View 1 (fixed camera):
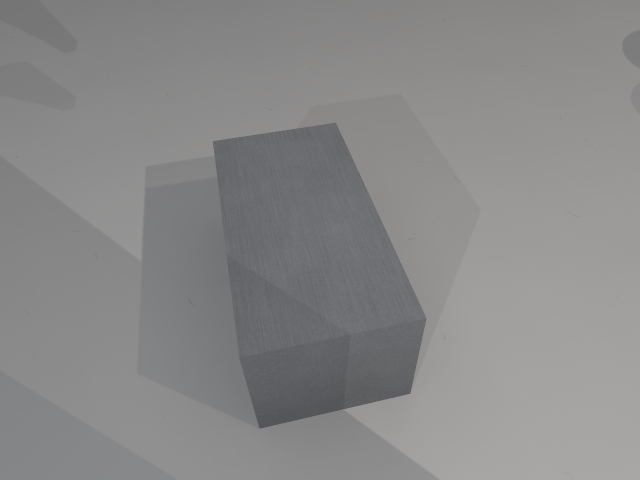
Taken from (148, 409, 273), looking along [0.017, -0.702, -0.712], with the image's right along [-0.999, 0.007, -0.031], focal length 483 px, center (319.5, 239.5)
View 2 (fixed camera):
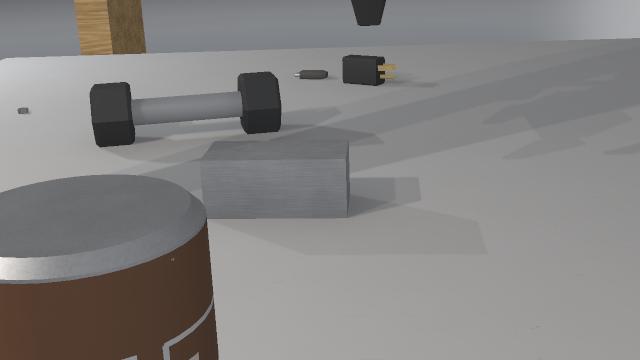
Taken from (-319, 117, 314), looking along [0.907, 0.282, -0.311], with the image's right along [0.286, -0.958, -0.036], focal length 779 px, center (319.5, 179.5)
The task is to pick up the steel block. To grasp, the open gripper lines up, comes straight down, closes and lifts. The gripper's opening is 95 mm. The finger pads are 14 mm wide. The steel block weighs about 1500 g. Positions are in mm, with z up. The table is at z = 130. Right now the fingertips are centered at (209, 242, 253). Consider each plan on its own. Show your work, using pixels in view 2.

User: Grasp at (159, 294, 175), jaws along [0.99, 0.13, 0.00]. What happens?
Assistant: Open fingertips: (263, 163) and (292, 125)
Their height above the table: 45 mm
Way in: clear.
Between the pads: nothing. They close 5 mm short of it.
Answer: The fingers miss it, and close on air.

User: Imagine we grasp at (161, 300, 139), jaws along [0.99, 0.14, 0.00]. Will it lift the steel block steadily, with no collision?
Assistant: Open fingertips: (259, 215) and (287, 170)
Their height above the table: 9 mm
Way in: clear.
The fingers overlap it by 32 mm from their tips.
Width at the pads: 48 mm
Once gripped, the pads press on it head-on.
Weight: about 1500 g
Center of mass: (278, 178), 4 mm horizontally from the middle of where it's gripped
The pads can hold that.
Answer: Yes.

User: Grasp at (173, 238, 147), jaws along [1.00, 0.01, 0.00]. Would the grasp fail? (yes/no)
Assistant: Open fingertips: (348, 203) and (379, 160)
Their height above the table: 17 mm
Way in: clear.
The fingers overlap it by 23 mm from their tips.
They meet a corner or a slope.
That's too steep for friction to hold.
Answer: yes

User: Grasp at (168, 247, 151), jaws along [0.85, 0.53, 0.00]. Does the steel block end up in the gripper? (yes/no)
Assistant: Open fingertips: (330, 158) and (373, 198)
Their height above the table: 21 mm
Way in: clear.
The fingers overlap it by 20 mm from their tips.
They meet a corner or a slope.
That's too steep for friction to hold.
Answer: no

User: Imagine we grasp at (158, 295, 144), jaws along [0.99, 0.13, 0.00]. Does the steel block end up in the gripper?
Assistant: Open fingertips: (264, 211) and (292, 166)
Their height above the table: 14 mm
Way in: clear.
The fingers overlap it by 27 mm from their tips.
Width at the pads: 48 mm
Once gripped, the pads press on it about 5° from head-on.
Weight: about 1500 g
Center of mass: (278, 178), 1 mm horizontally from the middle of where it's gripped
The pads can hold that.
Answer: Yes

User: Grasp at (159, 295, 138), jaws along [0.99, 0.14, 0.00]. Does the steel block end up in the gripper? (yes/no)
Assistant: Open fingertips: (265, 218) and (292, 172)
Their height above the table: 8 mm
Way in: clear.
The fingers overlap it by 32 mm from their tips.
Width at the pads: 48 mm
Once gripped, the pads press on it head-on.
Weight: about 1500 g
Center of mass: (278, 178), 1 mm horizontally from the middle of where it's gripped
The pads can hold that.
Answer: yes
